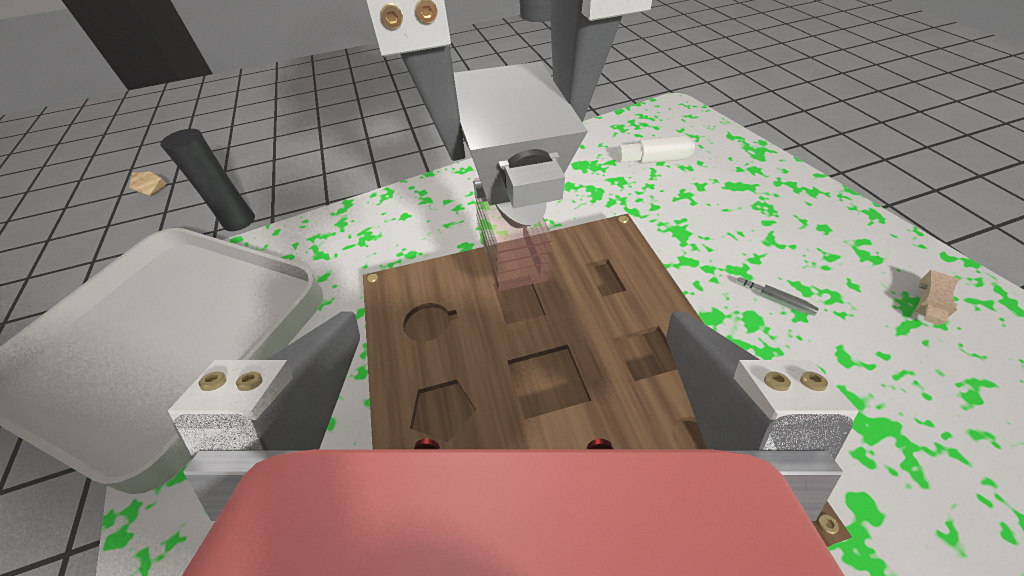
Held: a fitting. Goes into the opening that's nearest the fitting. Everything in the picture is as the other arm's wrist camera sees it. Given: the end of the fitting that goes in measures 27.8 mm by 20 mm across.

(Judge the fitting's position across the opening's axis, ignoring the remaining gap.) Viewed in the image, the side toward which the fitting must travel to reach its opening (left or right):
Right

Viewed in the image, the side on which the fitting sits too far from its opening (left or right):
Left

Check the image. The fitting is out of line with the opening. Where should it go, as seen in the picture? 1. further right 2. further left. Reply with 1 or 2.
1

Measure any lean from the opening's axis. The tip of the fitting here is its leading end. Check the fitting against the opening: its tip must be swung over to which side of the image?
Right

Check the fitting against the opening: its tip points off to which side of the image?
Left

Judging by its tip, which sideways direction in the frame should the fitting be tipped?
Right

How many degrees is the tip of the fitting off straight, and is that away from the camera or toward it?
2.7°, away from the camera

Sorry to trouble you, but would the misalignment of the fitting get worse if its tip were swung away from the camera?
Yes

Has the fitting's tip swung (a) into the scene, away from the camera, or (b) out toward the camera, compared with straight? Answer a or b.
a
